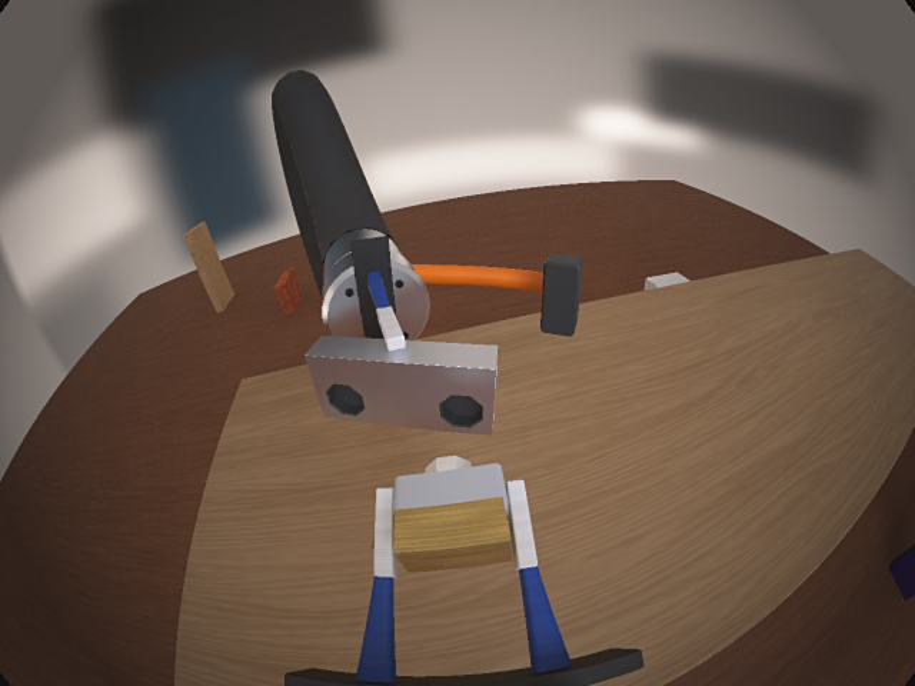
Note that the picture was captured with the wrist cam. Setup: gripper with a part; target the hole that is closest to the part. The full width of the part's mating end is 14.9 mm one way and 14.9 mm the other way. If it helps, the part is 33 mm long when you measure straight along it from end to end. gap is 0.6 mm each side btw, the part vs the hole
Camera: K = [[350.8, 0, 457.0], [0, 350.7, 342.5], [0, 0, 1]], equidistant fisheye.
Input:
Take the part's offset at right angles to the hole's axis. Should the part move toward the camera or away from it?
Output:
away
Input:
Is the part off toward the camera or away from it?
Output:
toward
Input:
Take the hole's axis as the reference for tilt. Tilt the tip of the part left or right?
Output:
Right
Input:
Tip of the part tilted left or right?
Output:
Left
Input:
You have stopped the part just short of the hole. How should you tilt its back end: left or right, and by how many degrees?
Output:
Left, 12°
